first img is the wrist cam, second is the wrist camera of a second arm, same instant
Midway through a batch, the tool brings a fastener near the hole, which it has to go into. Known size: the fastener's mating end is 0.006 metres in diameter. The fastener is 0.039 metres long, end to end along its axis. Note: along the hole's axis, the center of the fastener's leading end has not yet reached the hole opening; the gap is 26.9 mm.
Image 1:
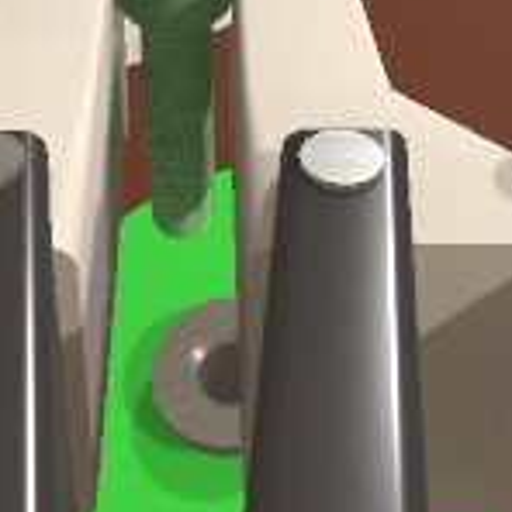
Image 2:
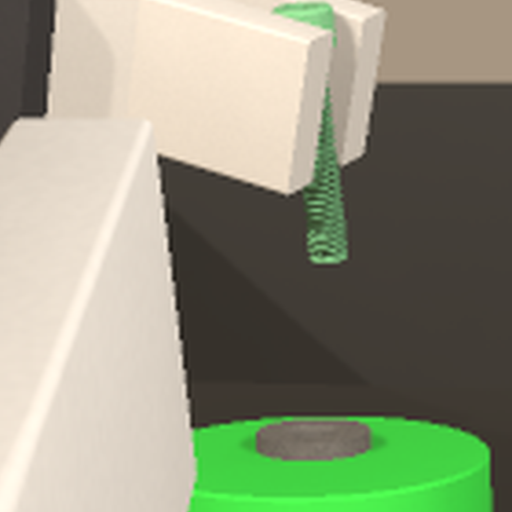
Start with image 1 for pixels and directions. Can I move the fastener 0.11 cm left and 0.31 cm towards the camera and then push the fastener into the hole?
No. Tilt the fastener's tail end 10 degrees left and 3 degrees away from the camera, pivoting on its tip. Then make that move, and guide it straight in.
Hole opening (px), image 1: [228, 368]
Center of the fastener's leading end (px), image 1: [182, 213]
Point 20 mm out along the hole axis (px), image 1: [194, 279]
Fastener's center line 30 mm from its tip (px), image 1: [175, 10]
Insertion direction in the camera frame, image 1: [0.18, 0.67, 0.72]
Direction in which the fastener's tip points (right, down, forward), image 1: [0.01, 0.68, 0.74]
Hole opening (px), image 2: [313, 430]
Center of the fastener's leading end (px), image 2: [329, 258]
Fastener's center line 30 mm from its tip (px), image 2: [307, 63]
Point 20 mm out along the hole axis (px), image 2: [311, 302]
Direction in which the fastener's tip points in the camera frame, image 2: [0.07, 0.95, 0.29]
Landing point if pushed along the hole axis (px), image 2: [332, 432]
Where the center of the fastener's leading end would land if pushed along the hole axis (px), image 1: [228, 341]
